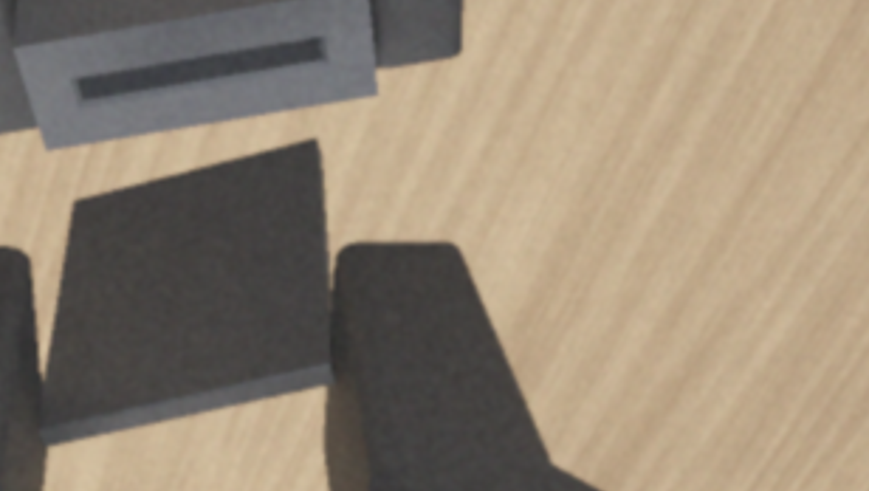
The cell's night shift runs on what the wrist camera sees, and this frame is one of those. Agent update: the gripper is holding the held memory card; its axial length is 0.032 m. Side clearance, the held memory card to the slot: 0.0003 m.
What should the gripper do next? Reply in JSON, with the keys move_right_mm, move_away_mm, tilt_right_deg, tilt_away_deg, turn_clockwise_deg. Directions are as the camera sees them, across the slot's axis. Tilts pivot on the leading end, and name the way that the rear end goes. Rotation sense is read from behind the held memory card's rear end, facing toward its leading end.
{"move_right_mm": 1.0, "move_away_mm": -1.8, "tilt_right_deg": 4, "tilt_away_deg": 6, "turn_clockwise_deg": 8}
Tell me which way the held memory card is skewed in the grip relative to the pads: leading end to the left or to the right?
right
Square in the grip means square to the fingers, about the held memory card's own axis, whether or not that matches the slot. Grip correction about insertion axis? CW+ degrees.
+18°
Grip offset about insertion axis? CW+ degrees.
-18°
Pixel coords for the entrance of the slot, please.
x=199, y=72
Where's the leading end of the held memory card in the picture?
x=196, y=176
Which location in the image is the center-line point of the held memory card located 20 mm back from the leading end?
x=189, y=310
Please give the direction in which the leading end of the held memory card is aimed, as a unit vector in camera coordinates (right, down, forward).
[0.02, -0.64, 0.77]
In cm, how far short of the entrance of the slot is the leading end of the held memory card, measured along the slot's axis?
1.42 cm
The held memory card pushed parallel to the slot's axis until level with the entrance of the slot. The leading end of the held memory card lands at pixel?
x=190, y=87
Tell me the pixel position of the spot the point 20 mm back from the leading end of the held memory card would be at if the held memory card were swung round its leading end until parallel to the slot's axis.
x=206, y=327
